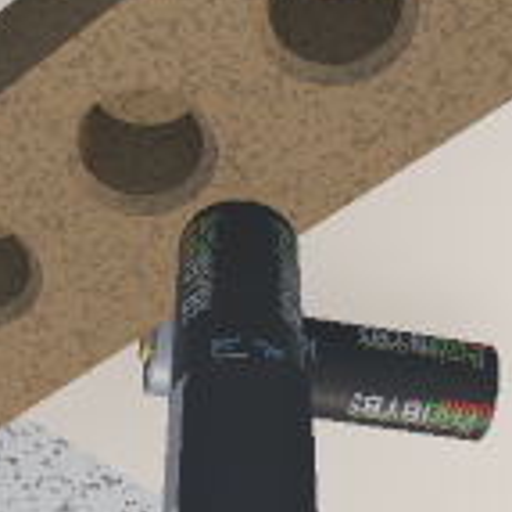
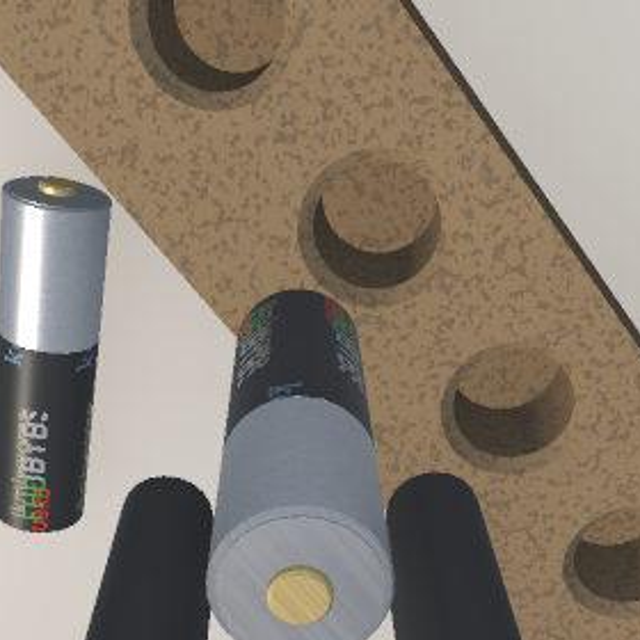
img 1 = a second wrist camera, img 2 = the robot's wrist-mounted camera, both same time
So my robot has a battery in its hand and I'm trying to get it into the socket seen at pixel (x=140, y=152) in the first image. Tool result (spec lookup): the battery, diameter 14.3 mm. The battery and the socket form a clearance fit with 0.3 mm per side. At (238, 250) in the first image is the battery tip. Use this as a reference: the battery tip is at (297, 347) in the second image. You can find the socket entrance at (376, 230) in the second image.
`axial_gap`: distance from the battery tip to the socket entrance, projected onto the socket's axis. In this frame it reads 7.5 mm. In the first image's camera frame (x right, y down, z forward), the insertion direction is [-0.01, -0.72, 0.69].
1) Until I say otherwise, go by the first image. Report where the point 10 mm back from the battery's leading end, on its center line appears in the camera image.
(238, 298)
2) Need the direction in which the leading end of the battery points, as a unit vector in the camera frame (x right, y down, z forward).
[0.00, -0.65, 0.76]
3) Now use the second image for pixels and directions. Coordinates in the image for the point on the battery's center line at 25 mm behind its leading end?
(298, 442)
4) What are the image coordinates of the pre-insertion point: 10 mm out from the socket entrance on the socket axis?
(373, 256)
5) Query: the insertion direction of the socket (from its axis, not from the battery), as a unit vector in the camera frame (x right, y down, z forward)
[0.13, -0.54, 0.83]
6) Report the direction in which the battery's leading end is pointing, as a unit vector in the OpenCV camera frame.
[0.03, -0.53, 0.85]
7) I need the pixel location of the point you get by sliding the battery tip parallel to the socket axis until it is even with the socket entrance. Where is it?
(303, 324)
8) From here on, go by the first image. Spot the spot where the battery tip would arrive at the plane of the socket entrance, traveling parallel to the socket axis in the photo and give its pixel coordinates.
(238, 211)
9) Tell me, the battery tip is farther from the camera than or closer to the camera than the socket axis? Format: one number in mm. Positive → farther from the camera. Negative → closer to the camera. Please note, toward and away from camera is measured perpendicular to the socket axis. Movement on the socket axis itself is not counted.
+8
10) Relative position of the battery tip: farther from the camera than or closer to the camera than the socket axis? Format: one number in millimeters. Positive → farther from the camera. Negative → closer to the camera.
+8
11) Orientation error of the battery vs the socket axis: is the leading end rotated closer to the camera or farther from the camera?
farther
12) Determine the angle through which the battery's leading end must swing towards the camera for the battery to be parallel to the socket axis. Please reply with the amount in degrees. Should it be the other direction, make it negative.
+6
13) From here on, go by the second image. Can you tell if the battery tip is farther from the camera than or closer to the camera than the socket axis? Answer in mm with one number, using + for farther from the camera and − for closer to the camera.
+13
